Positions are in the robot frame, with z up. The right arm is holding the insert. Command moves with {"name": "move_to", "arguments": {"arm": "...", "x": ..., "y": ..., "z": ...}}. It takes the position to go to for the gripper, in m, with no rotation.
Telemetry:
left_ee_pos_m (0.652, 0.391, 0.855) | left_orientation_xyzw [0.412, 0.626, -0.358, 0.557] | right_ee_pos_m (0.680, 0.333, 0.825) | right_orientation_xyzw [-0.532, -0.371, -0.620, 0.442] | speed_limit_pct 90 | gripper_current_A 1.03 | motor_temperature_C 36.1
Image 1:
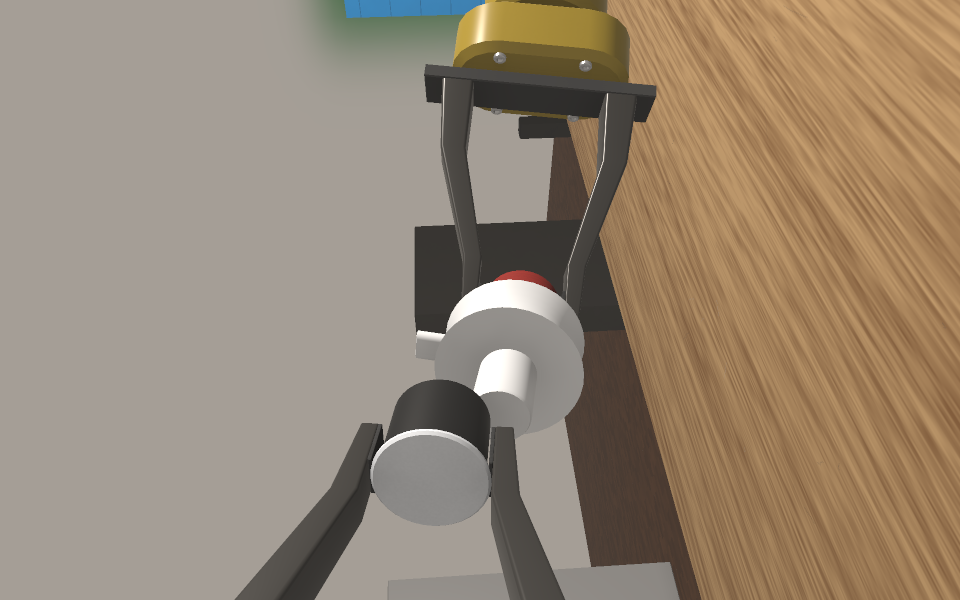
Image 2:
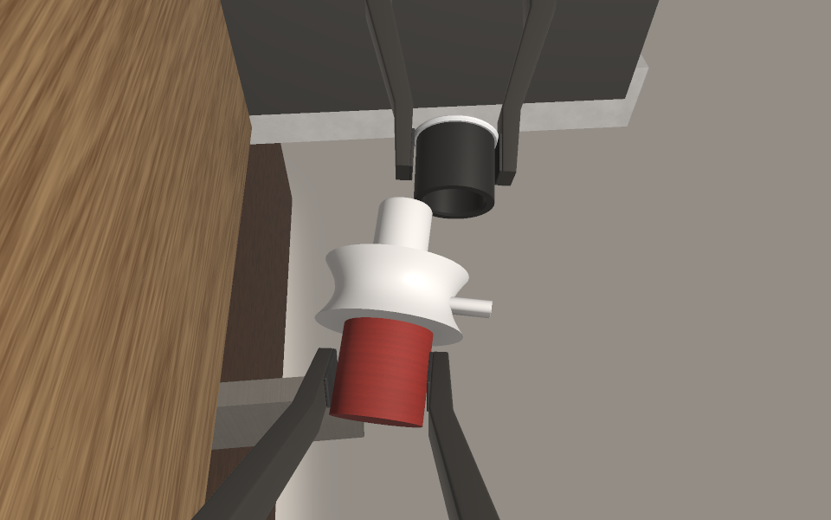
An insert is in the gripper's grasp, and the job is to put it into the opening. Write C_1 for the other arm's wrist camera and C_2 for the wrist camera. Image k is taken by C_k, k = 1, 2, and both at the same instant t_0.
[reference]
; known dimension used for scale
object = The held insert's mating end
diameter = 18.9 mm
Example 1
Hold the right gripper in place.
{"name": "move_to", "arguments": {"arm": "right", "x": 0.680, "y": 0.333, "z": 0.825}}
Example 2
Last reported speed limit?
90%
